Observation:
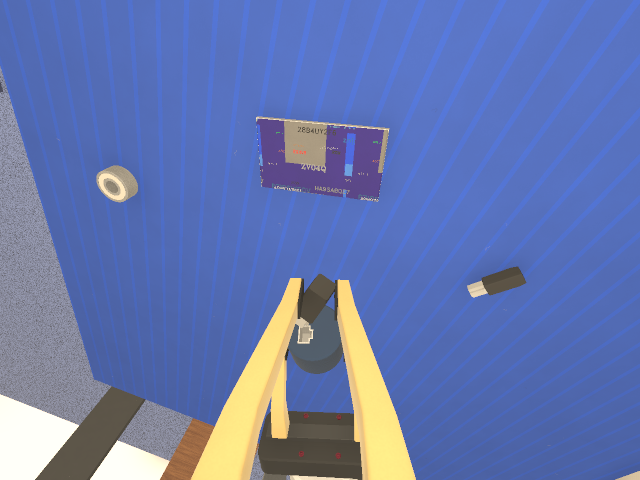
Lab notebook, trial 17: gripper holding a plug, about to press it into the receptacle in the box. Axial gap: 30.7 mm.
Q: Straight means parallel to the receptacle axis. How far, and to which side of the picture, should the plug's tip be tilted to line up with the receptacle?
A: 20° to the right
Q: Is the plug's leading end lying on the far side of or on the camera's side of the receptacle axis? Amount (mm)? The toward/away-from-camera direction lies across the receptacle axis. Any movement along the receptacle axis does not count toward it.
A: Camera's side, 1.4 mm
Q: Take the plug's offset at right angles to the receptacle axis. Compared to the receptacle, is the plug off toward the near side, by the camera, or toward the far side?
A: Toward the near side, 1.4 mm.
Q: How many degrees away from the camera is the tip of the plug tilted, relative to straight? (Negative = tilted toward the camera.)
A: 7°
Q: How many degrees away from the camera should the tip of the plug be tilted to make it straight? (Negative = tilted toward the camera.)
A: -7°
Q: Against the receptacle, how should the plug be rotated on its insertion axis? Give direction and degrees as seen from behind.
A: Anticlockwise 28°
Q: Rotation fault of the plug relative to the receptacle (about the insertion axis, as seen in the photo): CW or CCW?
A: CW
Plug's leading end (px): (302, 319)
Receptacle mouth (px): (304, 334)
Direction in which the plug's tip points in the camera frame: [-0.28, 0.57, 0.77]
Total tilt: 21 degrees
